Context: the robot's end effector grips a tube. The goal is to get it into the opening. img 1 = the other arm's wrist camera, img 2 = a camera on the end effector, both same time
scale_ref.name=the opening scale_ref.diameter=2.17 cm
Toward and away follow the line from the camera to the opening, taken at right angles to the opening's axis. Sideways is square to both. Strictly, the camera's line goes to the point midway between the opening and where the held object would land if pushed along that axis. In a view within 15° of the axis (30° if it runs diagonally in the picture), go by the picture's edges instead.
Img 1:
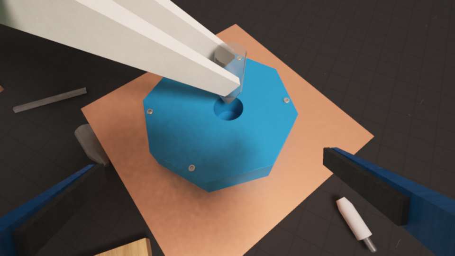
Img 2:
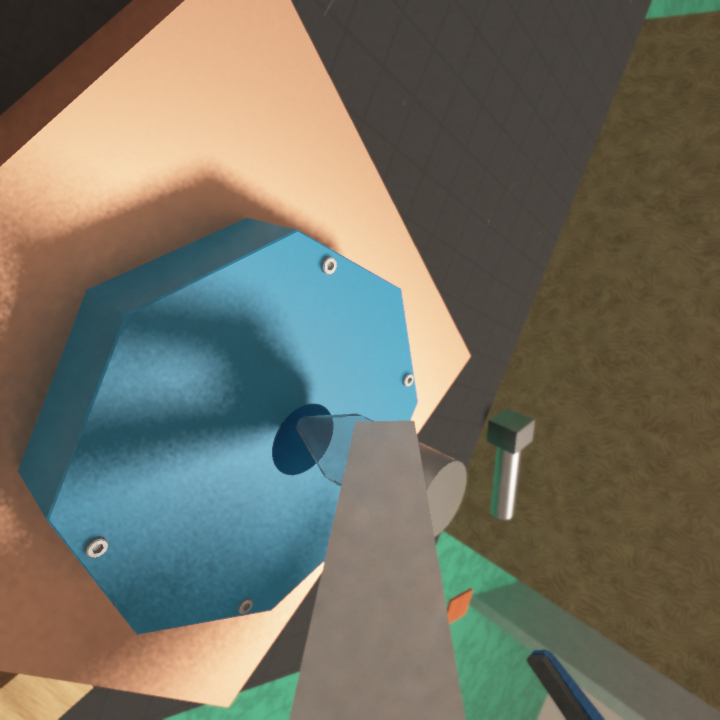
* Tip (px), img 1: [227, 101]
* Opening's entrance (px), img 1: [228, 107]
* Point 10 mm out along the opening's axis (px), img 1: [228, 99]
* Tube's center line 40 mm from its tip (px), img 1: [230, 61]
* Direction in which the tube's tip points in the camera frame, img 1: [-0.03, 0.49, 0.87]
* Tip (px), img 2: [303, 424]
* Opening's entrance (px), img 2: [304, 439]
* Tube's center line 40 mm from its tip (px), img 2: [418, 486]
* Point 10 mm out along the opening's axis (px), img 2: [327, 454]
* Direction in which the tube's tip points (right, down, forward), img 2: [-0.73, -0.28, 0.62]
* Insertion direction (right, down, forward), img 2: [-0.69, -0.31, 0.66]
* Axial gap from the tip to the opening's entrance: 0.3 mm
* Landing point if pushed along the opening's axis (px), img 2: [302, 423]
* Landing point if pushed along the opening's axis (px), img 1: [227, 101]

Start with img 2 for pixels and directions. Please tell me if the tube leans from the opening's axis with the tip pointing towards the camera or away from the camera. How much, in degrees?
Towards, 2°

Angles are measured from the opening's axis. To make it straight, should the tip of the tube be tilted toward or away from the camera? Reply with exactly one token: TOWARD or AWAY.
AWAY

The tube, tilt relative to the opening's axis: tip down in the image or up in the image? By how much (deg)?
Down, 3°

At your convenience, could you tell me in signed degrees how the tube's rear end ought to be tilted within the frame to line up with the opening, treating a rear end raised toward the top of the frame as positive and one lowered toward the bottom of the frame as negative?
-3°

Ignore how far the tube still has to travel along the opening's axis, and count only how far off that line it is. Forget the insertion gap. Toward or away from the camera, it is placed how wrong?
Too much toward the camera

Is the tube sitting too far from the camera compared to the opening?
No

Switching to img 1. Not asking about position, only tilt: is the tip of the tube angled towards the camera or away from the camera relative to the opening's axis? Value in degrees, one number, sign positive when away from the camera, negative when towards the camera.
0
